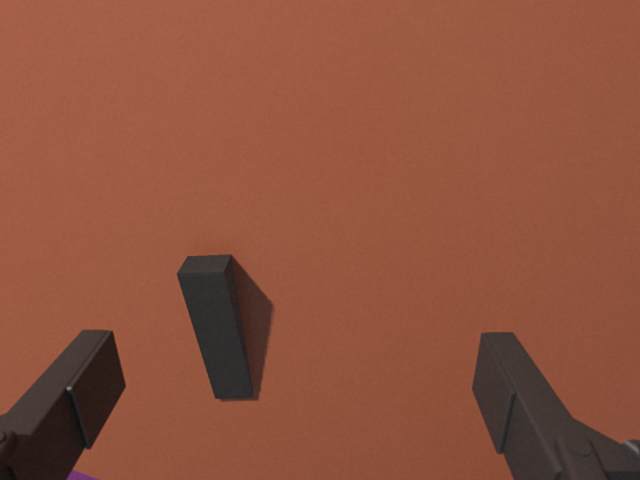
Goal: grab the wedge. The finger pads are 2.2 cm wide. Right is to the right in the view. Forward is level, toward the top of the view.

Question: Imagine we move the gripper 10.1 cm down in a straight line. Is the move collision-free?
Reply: Yes
